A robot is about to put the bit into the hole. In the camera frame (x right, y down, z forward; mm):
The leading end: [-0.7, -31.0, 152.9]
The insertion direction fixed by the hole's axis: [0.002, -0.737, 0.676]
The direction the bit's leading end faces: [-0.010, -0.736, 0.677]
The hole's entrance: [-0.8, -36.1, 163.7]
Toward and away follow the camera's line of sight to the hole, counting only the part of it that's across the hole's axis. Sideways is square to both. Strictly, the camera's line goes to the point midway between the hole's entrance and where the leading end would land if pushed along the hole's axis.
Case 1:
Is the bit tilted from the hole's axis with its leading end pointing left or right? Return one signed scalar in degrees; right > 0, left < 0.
-1
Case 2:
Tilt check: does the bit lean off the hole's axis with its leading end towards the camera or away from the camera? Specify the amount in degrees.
0°
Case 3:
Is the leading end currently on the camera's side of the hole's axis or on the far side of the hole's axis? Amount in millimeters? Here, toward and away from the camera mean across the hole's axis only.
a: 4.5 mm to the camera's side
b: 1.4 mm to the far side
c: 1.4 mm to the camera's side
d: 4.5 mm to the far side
a
